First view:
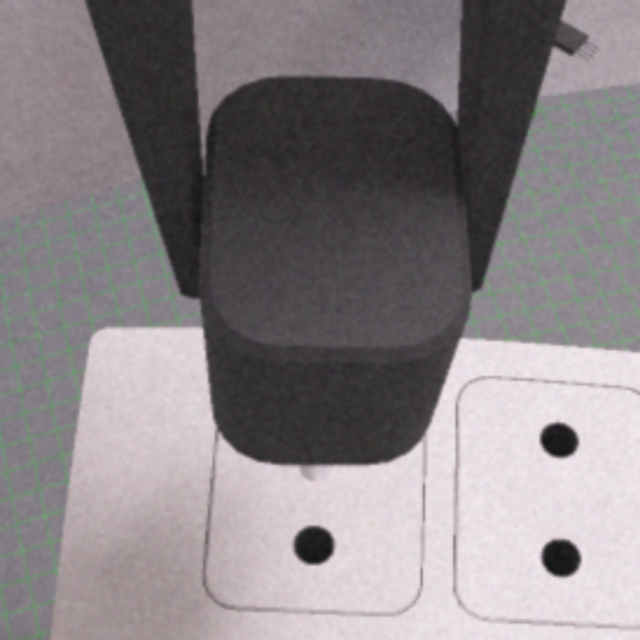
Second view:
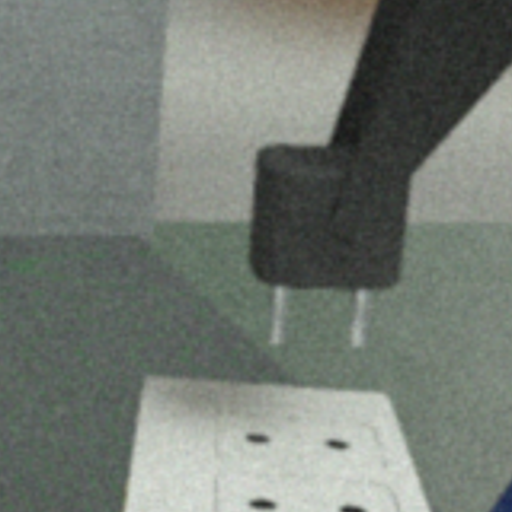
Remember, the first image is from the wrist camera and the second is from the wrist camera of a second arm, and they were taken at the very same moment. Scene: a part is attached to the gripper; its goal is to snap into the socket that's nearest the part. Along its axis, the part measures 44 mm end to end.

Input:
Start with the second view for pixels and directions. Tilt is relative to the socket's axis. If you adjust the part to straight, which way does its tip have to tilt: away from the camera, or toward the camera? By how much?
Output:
Toward the camera, 4 degrees

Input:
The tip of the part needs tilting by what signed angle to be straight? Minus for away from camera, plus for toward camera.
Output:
+4°

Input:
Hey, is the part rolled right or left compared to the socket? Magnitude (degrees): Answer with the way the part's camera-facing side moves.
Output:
Right, 4°
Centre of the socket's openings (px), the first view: (317, 484)
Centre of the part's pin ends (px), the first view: (314, 398)
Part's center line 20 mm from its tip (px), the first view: (322, 322)
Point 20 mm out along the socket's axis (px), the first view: (314, 427)
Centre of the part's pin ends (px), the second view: (316, 343)
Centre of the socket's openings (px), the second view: (297, 441)
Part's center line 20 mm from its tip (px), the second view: (323, 261)
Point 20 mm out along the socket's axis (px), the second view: (306, 362)
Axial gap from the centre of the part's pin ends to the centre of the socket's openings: 24.9 mm
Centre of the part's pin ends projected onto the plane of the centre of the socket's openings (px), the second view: (305, 442)
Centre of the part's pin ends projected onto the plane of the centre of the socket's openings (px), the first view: (318, 473)
